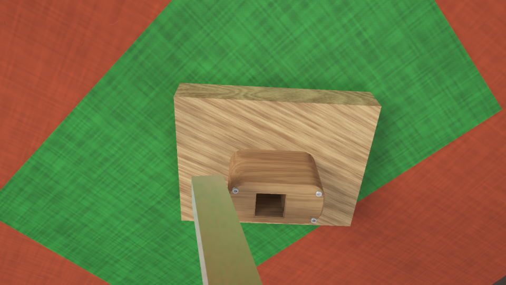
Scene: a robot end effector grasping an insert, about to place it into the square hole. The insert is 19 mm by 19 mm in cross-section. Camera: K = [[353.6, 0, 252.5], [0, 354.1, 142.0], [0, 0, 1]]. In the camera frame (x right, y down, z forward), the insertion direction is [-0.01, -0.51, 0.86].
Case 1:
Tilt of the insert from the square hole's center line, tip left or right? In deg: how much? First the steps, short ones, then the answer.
Tip at (207, 189)
50 mm back along its center line: (218, 234)
If it were straight, that would be at (196, 251)
The difference has a component of 21.1 px right
At about 2.04 px/mm, that's 21.1 / 2.04 = 10.3 mm
Its rear end leans asin(10.3 / 50) = 12° that way, so its tip points left
So: left, 12°
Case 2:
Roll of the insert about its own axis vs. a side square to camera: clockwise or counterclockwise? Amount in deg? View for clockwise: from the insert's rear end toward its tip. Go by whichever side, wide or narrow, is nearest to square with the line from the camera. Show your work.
Across its tip, its midline runs from (192, 190) to (221, 188)
Square to the camera, that would run from (193, 192) to (221, 185)
So it's rolled about 11° clockwise
So: clockwise, 11°
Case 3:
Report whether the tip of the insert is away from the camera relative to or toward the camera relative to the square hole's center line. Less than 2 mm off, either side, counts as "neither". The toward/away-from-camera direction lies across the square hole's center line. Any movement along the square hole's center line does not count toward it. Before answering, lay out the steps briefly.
Tip at (207, 189), square hole at (270, 206)
Gap along the axis ≈ 7.5 mm
Pushed straight in, it lands at (208, 181)
Its miss has a component of 22.6 px toward the camera
Scale that way ≈ 1.21 px/mm
Offset = 22.6 / 1.21 = 18.7 mm
So: toward
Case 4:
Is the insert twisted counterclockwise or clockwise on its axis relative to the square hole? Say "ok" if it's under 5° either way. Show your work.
Across its tip, its midline runs from (192, 190) to (221, 188)
Matched to the square hole, that would run from (192, 190) to (221, 188)
So it's rolled about 0°
So: ok
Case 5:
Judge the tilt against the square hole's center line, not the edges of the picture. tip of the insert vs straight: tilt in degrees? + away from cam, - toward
+12°
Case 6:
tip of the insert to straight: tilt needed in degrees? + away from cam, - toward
-12°
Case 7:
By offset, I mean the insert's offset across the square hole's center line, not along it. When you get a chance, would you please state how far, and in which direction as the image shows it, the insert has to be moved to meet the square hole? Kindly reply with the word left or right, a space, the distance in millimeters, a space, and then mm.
right 40.8 mm
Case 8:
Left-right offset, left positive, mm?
40.8 mm
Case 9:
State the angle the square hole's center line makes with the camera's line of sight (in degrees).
41°
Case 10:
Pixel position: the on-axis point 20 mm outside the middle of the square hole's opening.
(271, 227)
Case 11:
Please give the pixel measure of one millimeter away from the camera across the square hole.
1.2
